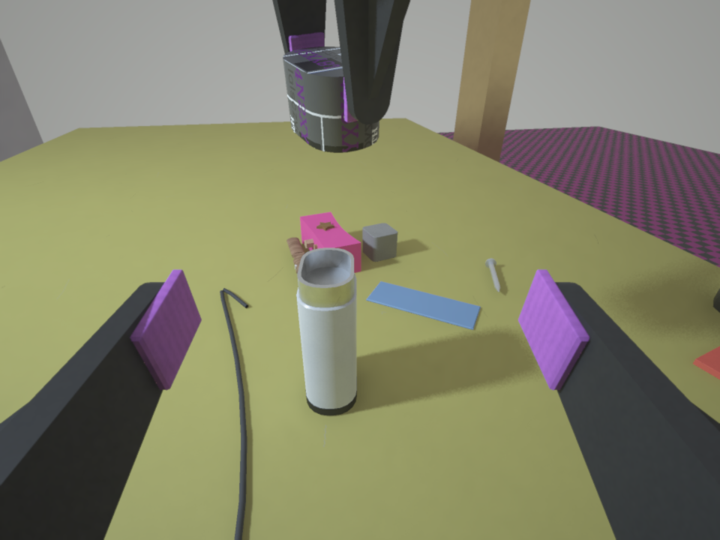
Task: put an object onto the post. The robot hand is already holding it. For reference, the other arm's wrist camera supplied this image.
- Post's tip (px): [326, 266]
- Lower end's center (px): [334, 131]
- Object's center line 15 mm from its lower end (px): [332, 89]
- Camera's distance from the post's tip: 16.0 cm
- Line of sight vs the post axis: 60°
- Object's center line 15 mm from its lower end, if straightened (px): [332, 87]
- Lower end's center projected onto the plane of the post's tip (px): [337, 254]

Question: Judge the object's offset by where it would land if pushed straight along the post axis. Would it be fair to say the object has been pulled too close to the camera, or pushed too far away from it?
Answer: pushed

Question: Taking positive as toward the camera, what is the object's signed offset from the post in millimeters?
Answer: -10 mm

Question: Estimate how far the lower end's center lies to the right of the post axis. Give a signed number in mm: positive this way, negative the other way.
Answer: 5

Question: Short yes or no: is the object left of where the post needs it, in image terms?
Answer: No

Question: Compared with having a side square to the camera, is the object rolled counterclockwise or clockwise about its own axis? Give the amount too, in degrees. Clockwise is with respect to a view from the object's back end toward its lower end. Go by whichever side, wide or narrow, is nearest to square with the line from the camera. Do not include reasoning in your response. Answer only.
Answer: 27° counterclockwise

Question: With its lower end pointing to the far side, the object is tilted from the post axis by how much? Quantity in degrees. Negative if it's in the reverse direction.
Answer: 12

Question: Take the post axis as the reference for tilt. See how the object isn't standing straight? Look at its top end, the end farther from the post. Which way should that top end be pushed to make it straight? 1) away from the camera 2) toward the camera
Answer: 1

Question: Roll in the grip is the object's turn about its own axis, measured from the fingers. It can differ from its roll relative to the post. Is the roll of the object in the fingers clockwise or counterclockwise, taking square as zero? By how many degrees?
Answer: 0°

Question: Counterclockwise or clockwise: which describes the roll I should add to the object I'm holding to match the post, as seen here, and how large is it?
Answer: Clockwise, 30°.

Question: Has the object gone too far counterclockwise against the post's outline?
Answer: Yes
